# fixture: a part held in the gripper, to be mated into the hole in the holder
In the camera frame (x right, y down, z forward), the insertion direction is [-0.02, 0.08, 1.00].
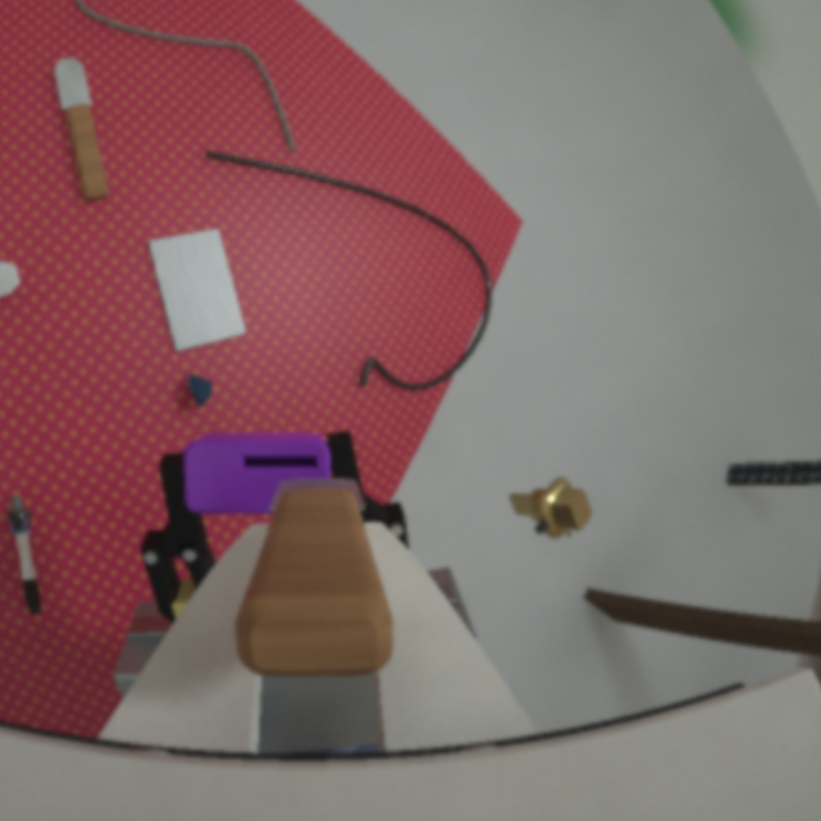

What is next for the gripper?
Swing the part's rear end 2° right, pivoting on its tip. Move the part 12.1 mm left and 2.7 mm up in the image. Then slide it straight in.
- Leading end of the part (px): x=318, y=479
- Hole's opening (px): x=279, y=462
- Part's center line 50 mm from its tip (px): x=317, y=516
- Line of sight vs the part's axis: 9°
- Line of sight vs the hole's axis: 8°
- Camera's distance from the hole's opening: 19.3 cm
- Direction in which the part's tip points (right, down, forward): [0.02, 0.07, 1.00]

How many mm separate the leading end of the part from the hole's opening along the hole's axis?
Can't tell exactly from nearly end-on: about 6 to 27 mm. A look from the side would settle it.
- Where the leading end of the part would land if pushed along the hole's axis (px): x=316, y=471
